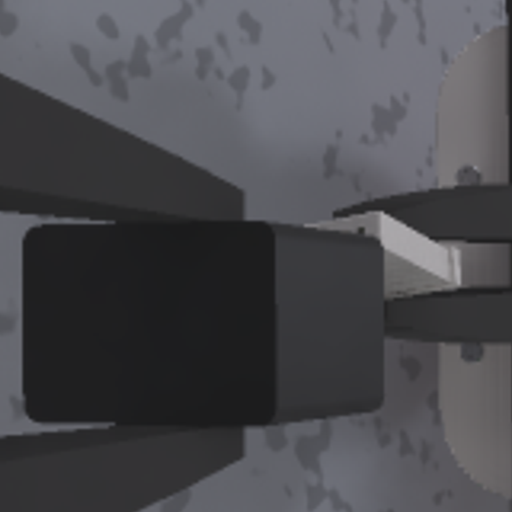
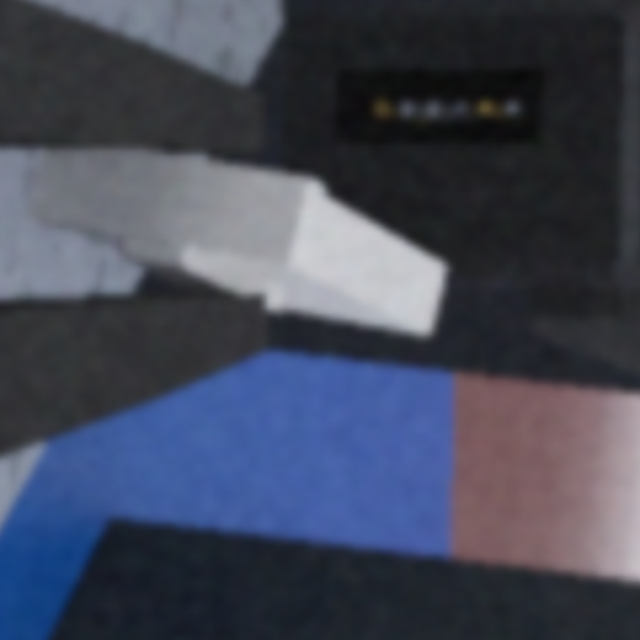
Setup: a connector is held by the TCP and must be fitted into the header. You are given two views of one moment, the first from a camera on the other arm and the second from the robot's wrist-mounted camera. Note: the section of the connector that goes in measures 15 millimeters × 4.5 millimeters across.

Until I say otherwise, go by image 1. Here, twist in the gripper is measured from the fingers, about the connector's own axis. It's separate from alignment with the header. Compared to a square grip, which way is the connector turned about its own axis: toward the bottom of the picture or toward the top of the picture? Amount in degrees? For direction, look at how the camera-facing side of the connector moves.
Up, 9.3 deg

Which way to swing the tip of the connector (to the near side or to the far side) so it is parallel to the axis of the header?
Near side

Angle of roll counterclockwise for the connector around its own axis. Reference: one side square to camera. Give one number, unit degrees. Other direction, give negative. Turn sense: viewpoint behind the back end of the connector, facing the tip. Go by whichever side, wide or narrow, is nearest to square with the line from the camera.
-33.5

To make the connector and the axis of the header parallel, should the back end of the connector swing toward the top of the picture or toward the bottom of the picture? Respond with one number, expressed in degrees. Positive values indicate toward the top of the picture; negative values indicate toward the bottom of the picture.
+10.2

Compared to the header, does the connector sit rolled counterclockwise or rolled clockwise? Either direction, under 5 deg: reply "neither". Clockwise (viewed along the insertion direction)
Clockwise

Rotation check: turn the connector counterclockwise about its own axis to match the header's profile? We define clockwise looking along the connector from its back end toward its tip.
Yes

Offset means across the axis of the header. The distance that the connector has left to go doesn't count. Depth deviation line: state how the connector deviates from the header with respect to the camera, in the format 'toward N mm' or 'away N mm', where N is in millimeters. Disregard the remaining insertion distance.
away 0.8 mm
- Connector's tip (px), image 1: (323, 239)
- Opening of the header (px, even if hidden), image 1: (265, 345)
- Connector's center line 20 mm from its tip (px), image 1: (393, 273)
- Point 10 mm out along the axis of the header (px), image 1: (305, 344)
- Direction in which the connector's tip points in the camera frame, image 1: [-0.31, -0.16, -0.94]
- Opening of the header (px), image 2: (437, 106)
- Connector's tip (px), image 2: (332, 281)
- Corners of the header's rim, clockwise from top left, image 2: (335, 70), (543, 67), (541, 143), (334, 144)
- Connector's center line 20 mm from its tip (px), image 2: (191, 211)
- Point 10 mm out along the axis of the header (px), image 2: (375, 93)
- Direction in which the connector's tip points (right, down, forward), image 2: [0.21, 0.17, 0.96]
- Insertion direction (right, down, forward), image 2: [0.26, -0.01, 0.97]
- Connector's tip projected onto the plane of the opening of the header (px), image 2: (432, 287)
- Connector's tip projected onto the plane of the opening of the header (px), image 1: (263, 232)

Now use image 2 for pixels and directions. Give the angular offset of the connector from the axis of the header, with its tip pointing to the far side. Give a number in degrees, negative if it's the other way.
+1.0
